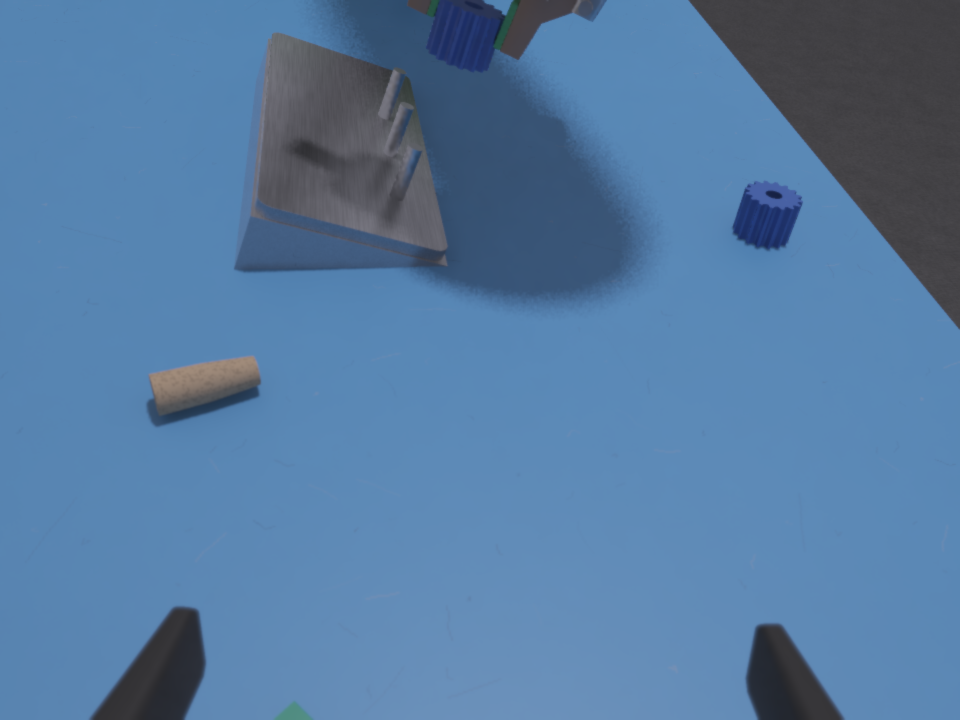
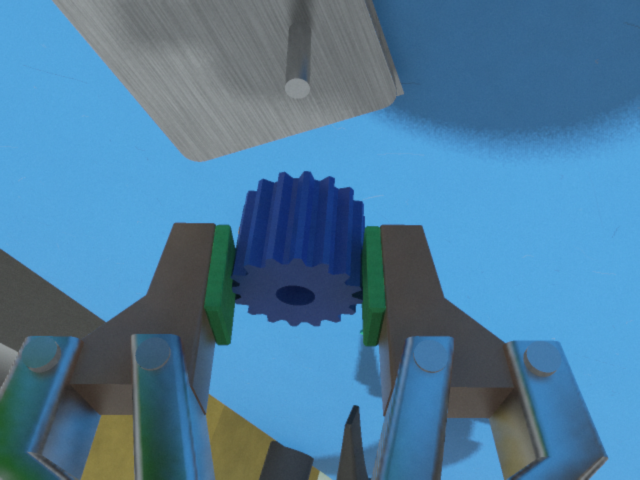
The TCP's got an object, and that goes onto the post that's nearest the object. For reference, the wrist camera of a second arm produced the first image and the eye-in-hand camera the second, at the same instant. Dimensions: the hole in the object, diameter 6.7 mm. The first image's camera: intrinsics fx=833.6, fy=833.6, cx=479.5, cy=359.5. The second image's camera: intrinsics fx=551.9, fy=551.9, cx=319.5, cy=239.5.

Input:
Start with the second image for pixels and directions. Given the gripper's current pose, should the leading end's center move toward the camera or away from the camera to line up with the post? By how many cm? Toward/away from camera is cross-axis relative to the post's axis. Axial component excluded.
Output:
0.04 cm away
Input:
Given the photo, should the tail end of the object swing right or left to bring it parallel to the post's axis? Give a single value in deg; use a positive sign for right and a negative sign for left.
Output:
3.6
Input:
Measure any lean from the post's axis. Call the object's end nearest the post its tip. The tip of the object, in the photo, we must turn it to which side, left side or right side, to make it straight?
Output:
left
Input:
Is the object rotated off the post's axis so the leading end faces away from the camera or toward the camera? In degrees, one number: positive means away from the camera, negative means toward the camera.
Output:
-0.2
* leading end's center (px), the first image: [457, 57]
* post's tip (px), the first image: [415, 146]
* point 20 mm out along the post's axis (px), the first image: [434, 96]
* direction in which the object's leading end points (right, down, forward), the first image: [-0.32, 0.76, 0.57]
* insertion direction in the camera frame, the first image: [-0.38, 0.73, 0.56]
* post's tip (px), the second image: [297, 88]
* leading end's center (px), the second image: [304, 212]
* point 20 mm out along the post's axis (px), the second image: [294, 152]
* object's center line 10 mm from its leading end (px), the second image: [299, 256]
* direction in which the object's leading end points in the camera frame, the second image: [0.07, -0.81, 0.58]
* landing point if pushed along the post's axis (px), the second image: [308, 87]
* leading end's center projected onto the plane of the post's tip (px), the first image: [421, 149]
